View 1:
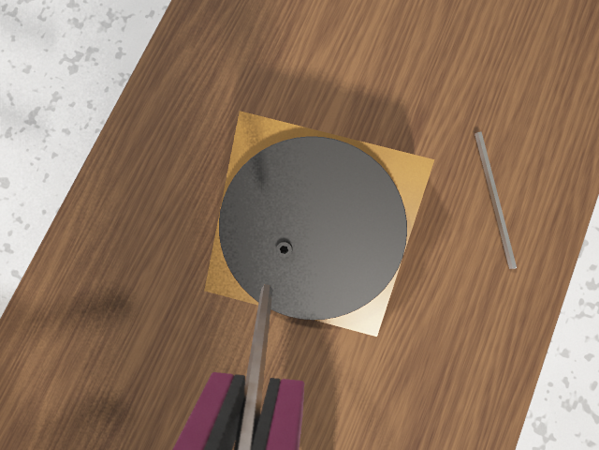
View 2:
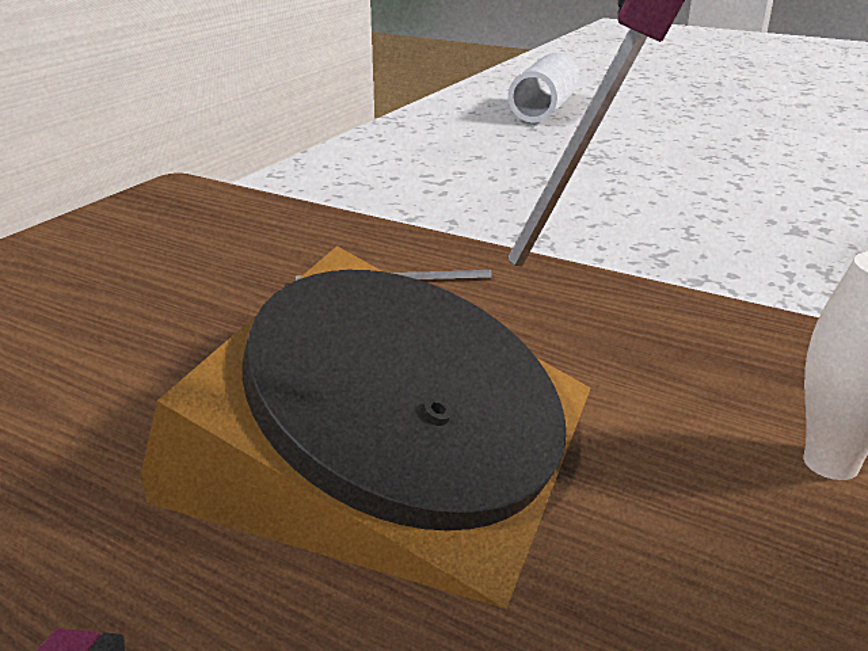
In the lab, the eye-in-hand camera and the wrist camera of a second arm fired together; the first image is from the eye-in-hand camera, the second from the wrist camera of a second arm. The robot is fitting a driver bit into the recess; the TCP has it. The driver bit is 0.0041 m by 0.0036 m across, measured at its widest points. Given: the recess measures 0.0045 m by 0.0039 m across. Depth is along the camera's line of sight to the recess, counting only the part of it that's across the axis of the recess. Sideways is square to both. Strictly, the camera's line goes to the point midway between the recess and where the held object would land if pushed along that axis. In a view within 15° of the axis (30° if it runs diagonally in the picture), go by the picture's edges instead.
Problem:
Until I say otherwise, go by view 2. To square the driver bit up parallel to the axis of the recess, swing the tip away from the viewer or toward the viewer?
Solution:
Away
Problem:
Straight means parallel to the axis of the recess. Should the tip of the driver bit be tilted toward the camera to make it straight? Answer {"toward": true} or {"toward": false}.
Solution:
{"toward": false}
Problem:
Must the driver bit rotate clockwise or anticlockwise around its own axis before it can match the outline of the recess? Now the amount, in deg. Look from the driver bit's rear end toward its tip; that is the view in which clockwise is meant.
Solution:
Can't tell exactly from this view: somewhere between 18 degrees clockwise and 10 degrees anticlockwise. A closer look or another angle would help.
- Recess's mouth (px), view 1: (284, 249)
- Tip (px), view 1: (267, 289)
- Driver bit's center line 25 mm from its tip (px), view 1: (262, 324)
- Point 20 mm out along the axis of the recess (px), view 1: (278, 263)
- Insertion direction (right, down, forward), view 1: [0.09, -0.22, 0.97]
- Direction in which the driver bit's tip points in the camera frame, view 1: [-0.03, -0.26, 0.97]
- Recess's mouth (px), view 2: (438, 408)
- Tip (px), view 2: (514, 262)
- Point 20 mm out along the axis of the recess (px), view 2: (467, 352)
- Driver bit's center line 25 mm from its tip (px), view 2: (567, 164)
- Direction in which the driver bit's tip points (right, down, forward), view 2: [-0.39, 0.78, 0.48]
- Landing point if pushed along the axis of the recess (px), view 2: (438, 408)
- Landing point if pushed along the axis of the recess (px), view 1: (283, 250)
